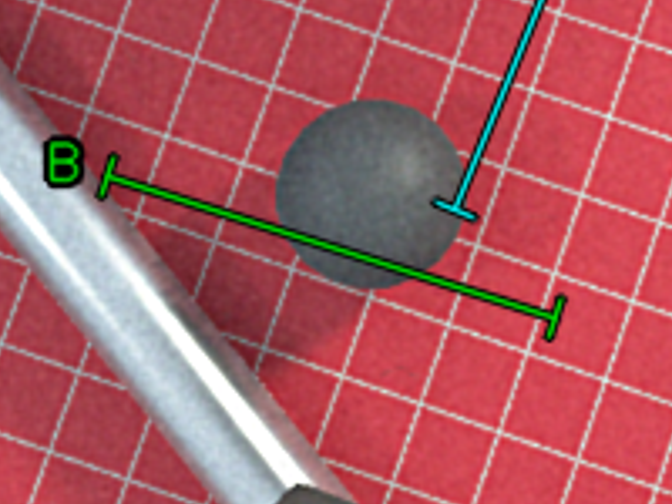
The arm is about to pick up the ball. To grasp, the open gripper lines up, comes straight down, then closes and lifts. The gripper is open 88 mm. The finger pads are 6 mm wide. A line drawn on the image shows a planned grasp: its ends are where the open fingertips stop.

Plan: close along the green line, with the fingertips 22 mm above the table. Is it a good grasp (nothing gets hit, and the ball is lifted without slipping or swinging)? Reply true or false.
false
